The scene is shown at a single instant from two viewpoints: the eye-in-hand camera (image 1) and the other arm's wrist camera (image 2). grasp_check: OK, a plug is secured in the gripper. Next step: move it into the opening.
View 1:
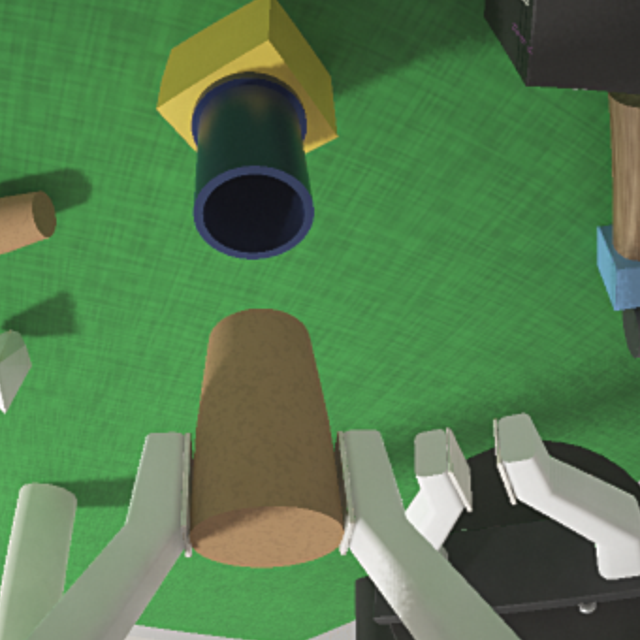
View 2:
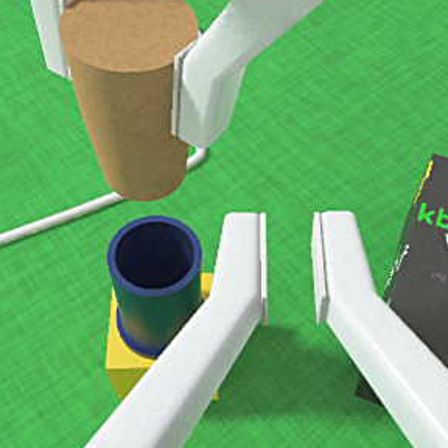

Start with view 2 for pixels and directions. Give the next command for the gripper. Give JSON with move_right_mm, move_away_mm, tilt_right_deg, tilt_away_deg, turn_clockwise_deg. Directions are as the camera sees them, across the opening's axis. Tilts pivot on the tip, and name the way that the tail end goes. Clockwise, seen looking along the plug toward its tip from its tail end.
{"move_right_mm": 0.1, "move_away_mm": 0.0, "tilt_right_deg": 0, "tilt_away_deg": 0, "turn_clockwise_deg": 0}
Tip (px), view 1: [259, 343]
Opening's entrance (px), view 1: [253, 215]
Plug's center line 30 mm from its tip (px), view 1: [265, 490]
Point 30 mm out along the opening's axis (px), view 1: [258, 312]
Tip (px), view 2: [145, 169]
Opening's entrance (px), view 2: [155, 254]
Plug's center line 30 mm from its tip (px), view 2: [134, 64]
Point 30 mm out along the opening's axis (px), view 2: [148, 189]
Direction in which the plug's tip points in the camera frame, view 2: [-0.10, 0.53, 0.84]
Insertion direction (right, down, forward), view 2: [-0.10, 0.53, 0.84]
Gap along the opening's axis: 3.76 cm
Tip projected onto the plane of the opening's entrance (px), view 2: [154, 254]
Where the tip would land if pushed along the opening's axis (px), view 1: [253, 215]
